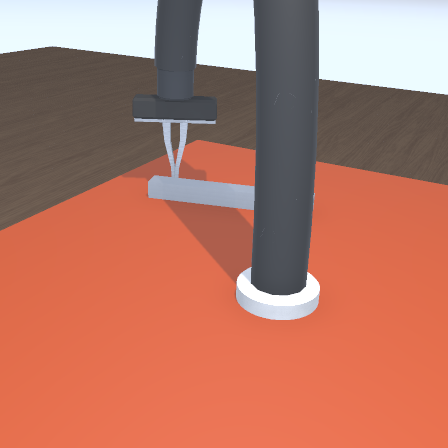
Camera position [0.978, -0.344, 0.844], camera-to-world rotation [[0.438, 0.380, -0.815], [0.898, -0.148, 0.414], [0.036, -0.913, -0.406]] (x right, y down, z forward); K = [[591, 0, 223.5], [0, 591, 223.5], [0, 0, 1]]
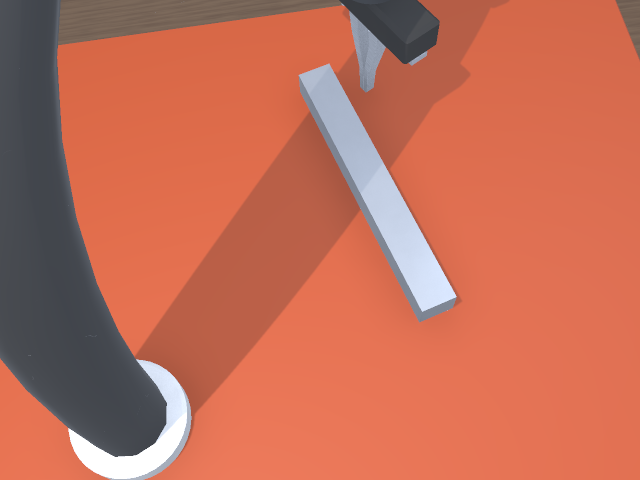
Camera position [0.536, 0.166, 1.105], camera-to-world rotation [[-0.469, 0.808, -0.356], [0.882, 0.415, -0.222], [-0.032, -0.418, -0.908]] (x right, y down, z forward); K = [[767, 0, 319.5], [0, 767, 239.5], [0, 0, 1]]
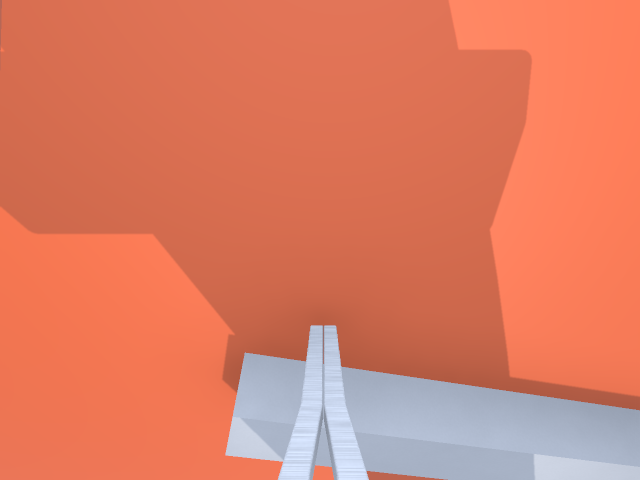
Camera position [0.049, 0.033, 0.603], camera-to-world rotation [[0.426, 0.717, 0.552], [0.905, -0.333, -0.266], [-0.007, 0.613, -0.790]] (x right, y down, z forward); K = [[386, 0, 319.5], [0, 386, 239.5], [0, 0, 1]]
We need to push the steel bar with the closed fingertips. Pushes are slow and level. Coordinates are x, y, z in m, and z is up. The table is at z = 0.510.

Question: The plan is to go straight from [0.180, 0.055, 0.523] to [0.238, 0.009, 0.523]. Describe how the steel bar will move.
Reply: It slides, and turns counterclockwise by about 15° (seen from above).
